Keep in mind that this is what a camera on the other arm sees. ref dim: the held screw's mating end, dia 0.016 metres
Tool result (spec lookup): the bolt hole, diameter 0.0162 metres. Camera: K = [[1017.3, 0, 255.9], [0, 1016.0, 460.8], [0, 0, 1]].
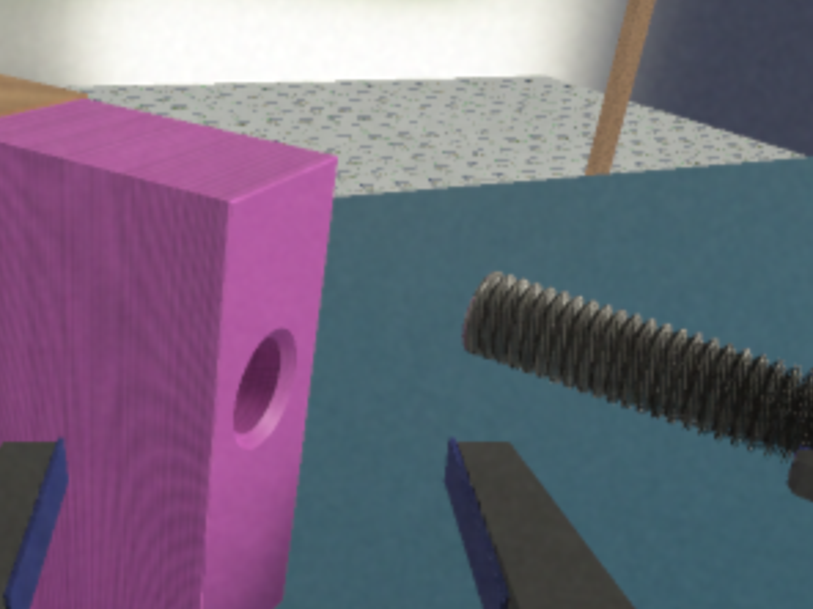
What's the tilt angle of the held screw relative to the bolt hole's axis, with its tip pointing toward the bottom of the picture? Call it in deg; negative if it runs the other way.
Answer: -3

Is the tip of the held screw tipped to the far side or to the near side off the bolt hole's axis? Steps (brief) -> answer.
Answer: If it were straight, the held screw would be seen about 76° from end-on
It's seen about 71° from end-on
Its tail end leans 76 - 71 = 5° to the near side, so its tip points to the far side
So: far side

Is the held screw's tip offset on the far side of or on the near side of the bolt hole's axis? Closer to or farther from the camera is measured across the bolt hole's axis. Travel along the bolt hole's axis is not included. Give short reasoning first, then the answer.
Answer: Tip at [481, 311], bolt hole at [266, 389]
Gap along the axis ≈ 20.1 mm
Pushed straight in, it lands at [380, 283]
Its miss has a component of 77.4 px to the far side
Scale that way ≈ 2.1 px/mm
Offset = 77.4 / 2.1 = 36.9 mm
So: far side

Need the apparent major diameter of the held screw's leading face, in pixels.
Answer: 81 px

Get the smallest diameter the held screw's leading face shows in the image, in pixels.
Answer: 27 px

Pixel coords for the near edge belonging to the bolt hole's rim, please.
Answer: [244, 386]

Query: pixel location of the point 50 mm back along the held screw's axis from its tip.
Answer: [767, 406]

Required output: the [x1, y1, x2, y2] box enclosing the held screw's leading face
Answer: [462, 273, 500, 349]

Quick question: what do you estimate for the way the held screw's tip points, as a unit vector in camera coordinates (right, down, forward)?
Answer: [-0.80, -0.37, 0.47]

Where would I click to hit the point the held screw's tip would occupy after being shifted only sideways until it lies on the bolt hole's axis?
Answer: [380, 428]
